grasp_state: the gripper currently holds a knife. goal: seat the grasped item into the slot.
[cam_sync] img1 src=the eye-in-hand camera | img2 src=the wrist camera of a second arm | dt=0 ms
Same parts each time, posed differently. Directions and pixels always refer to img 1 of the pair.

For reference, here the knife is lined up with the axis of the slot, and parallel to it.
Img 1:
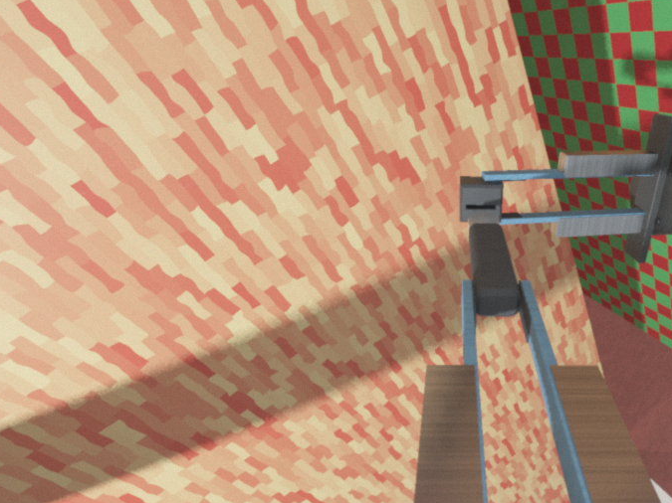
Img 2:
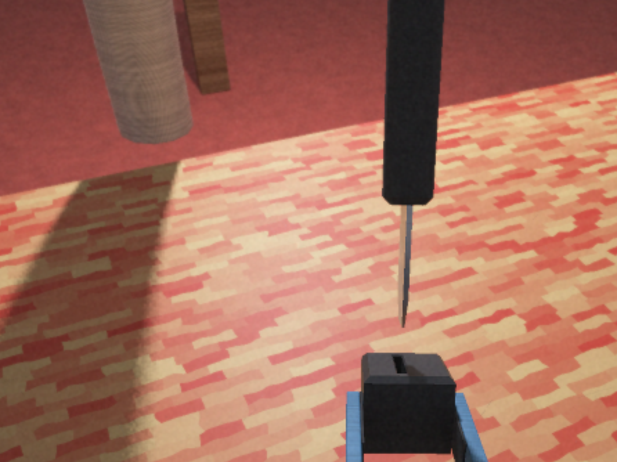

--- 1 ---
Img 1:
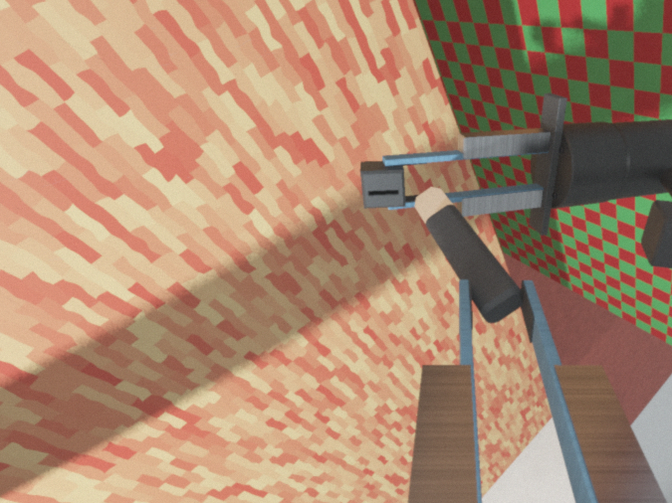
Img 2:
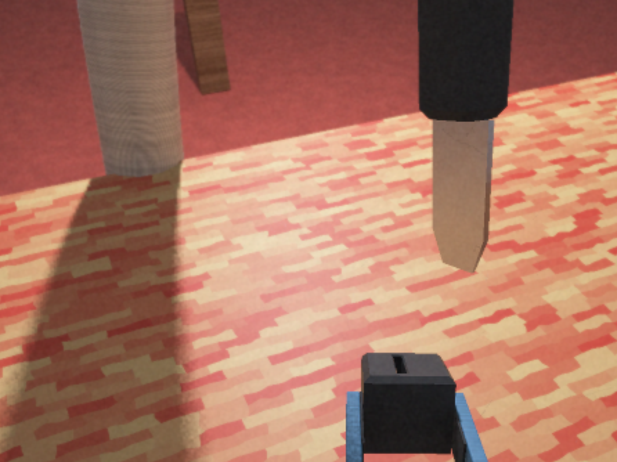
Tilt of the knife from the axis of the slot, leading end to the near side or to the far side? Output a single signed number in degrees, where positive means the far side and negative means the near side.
-6
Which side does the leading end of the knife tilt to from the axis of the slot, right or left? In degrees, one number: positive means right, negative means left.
-10
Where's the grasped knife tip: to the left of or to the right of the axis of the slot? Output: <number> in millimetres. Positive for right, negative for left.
24.0

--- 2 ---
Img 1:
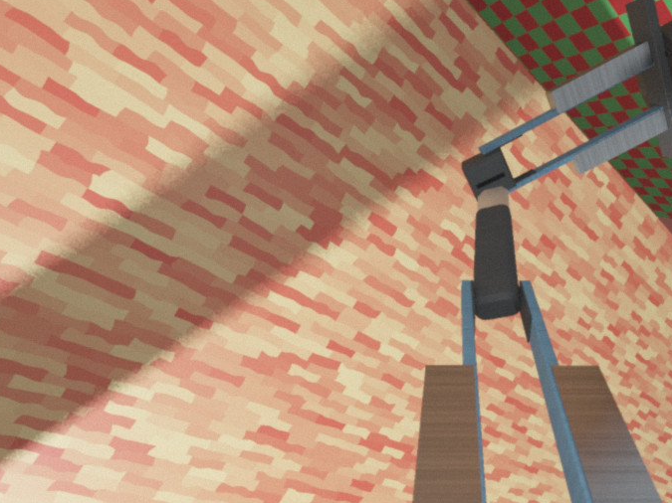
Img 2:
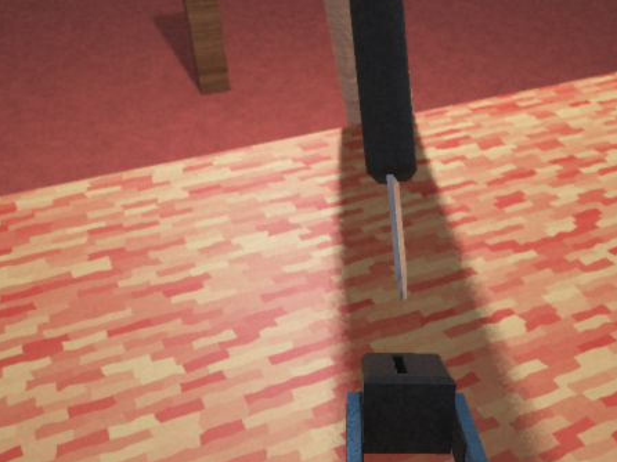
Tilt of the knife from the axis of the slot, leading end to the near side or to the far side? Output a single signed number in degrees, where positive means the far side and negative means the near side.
-8
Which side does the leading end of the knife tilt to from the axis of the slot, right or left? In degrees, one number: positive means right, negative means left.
6
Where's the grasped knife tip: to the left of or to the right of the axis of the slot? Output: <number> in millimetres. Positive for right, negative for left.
0.0

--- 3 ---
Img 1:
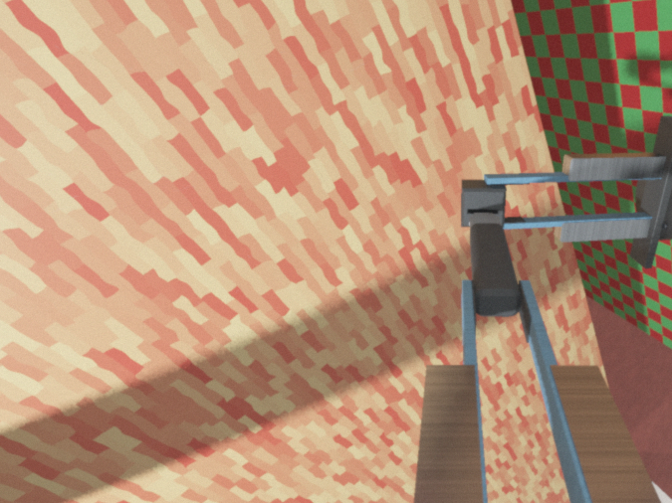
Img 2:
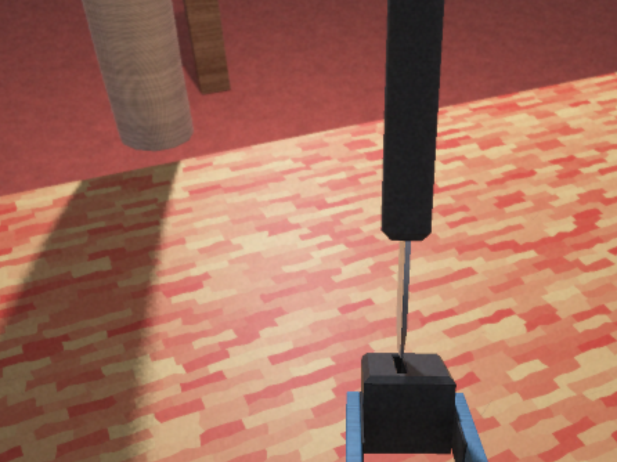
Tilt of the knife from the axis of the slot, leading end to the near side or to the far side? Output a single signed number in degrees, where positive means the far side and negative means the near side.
0
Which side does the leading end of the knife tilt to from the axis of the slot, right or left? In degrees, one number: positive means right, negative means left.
0
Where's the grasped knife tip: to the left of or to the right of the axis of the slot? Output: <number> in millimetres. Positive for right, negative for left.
0.0
